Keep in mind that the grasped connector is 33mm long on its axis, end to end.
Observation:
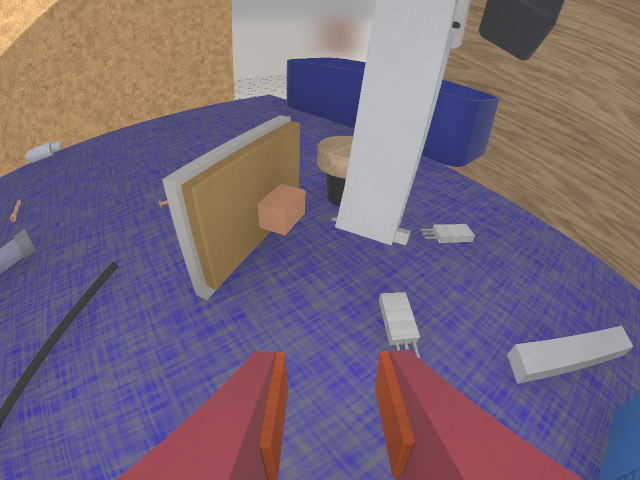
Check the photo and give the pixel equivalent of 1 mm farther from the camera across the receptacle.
0.8
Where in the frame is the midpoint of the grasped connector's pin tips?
(334,218)
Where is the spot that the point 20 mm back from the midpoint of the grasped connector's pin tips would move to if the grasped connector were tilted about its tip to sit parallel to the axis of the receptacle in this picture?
(378,231)
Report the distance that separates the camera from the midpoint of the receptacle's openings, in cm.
13.9 cm
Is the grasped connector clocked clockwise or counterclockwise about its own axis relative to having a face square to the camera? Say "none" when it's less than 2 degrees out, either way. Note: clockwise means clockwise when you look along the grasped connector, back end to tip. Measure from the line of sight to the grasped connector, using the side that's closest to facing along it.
counterclockwise
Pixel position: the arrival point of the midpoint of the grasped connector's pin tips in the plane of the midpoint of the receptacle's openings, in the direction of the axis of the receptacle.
(296,207)
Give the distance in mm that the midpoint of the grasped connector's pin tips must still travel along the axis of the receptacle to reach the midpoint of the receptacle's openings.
18.5 mm
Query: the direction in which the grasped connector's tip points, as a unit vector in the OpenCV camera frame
[-0.91, -0.26, 0.32]
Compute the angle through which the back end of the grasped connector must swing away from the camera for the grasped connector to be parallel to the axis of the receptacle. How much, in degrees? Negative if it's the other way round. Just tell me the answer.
2
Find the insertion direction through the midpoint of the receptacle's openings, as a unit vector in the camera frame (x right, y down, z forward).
[-0.91, -0.28, 0.29]
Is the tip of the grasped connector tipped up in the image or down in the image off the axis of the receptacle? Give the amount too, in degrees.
1 degree down
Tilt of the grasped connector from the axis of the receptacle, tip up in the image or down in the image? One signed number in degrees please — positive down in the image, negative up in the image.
1
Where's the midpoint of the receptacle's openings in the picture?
(295,212)
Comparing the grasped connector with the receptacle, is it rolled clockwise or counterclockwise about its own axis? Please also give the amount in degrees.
27 degrees clockwise
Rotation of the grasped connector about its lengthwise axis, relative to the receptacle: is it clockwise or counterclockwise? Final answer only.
clockwise
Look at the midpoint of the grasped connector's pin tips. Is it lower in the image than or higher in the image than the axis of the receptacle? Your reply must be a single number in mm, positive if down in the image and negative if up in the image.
-2.2
